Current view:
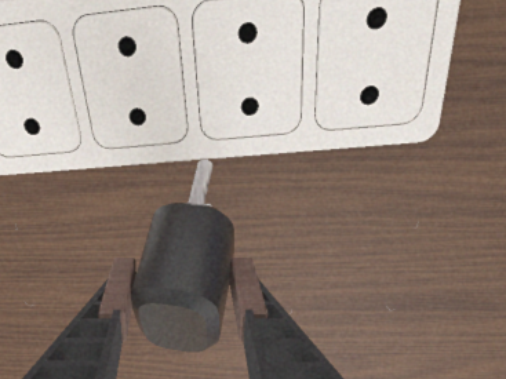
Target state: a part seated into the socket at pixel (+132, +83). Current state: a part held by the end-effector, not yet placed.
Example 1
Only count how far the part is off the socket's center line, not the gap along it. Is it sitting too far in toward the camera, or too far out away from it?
Too far out away from it

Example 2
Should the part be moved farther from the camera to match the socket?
No

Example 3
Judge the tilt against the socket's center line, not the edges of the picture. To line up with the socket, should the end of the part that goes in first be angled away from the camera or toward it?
away

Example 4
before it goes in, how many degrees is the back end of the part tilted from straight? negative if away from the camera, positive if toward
-27°

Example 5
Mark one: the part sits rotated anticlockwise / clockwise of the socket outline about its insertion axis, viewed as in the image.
clockwise

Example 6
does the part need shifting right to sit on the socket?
no

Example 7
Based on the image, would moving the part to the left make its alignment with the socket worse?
No

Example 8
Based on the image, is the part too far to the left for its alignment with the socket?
No
